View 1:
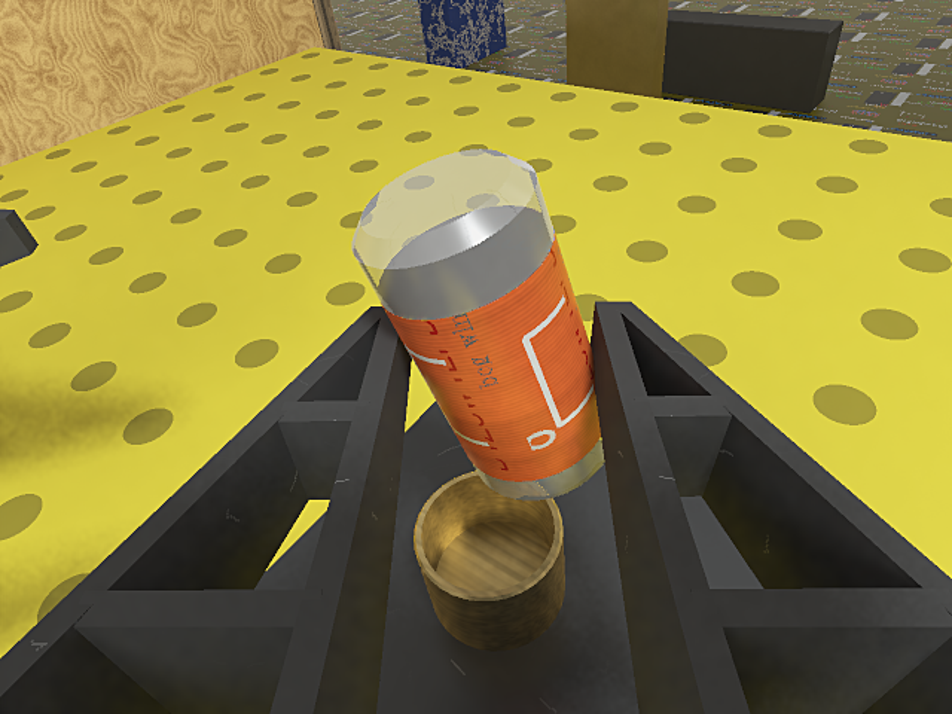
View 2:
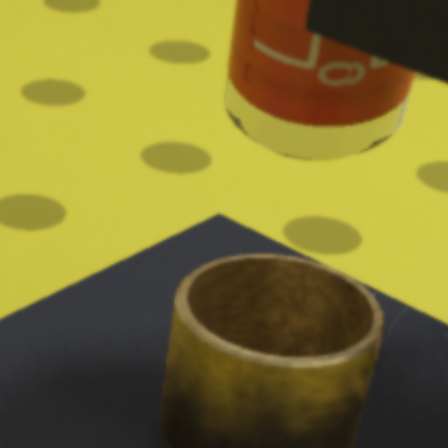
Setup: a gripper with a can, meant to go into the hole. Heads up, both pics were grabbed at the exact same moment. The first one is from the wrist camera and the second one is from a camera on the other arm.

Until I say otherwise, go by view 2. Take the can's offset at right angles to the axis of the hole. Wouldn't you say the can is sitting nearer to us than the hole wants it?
No

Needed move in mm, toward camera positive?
10.3 mm

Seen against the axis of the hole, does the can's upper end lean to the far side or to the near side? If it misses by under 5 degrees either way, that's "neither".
Near side

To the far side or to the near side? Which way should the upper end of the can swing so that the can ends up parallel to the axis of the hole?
Far side
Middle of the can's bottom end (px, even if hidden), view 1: (545, 447)
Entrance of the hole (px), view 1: (487, 527)
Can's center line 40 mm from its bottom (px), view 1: (439, 203)
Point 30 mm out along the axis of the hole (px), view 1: (463, 400)
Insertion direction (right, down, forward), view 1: [0.12, 0.74, 0.66]
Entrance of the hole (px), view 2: (279, 304)
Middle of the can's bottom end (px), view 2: (310, 115)
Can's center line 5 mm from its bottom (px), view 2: (317, 78)
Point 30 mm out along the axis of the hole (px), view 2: (328, 57)
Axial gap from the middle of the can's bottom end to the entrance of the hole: 19.1 mm
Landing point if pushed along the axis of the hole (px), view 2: (282, 261)
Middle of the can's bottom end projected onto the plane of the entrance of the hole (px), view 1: (550, 523)
